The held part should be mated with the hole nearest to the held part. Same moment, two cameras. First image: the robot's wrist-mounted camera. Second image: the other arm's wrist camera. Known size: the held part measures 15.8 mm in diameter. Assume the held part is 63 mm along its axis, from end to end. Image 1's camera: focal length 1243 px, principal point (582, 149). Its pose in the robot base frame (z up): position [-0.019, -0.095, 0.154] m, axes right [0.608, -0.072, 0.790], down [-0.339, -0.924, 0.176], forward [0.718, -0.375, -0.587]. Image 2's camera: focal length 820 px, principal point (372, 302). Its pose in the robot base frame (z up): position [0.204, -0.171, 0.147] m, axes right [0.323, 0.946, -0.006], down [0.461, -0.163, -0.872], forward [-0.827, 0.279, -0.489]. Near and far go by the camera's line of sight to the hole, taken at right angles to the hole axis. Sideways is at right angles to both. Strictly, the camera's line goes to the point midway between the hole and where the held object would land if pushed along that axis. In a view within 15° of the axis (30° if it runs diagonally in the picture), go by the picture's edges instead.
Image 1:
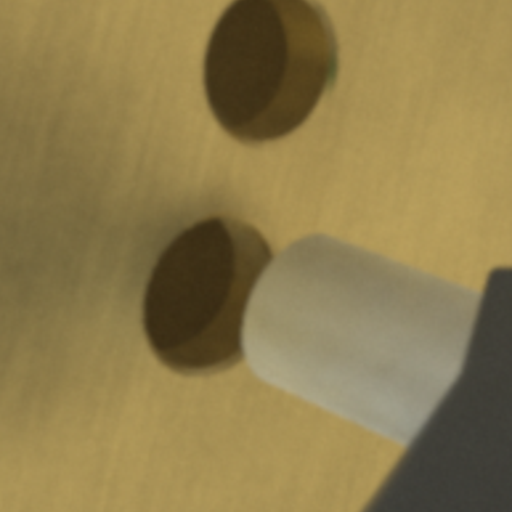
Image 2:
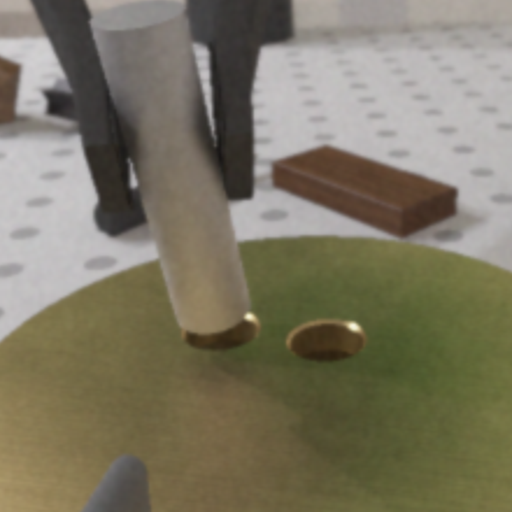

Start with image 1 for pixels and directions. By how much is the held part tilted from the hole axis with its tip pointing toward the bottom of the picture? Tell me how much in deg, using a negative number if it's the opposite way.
-1
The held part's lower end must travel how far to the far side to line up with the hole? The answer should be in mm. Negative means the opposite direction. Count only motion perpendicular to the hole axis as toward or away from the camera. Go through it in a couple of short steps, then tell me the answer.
Image 1: tip at (300, 308), hole at (217, 294)
Image 2: tip at (213, 310), hole at (221, 329)
Let g be the gap along the axis, d the offset away from image 1's camera, and s the offset downward in image 1
s ≈ -1.7 mm
In image 1 it looks 8.1 mm out along the axis: 0.65 g + 0.76 d + 0.01 s = 8.1
In image 2 it looks 4.3 mm out along the axis: 0.86 g - 0.41 d + 0.3 s = 4.3
Solving: g = 7.6 mm, d = 4.2 mm
Answer: -4.2
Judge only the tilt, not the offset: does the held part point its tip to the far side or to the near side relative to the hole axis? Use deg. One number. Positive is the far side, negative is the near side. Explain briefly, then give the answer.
If it were straight, the held part would be seen about 44° from end-on
It's seen about 53° from end-on
Its rear end leans 53 - 44 = 9° to the far side, so its tip points to the near side
Answer: -9
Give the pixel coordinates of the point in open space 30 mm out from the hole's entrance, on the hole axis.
(427, 377)
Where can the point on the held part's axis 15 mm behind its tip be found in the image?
(416, 356)
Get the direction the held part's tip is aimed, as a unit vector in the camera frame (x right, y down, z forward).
[-0.85, -0.25, 0.47]
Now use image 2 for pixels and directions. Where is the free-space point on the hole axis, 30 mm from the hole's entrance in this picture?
(206, 204)
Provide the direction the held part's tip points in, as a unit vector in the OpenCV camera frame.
[0.09, 0.80, 0.59]
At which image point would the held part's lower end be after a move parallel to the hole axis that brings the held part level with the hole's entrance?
(217, 340)
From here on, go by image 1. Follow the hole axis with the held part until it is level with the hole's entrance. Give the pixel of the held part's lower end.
(253, 290)
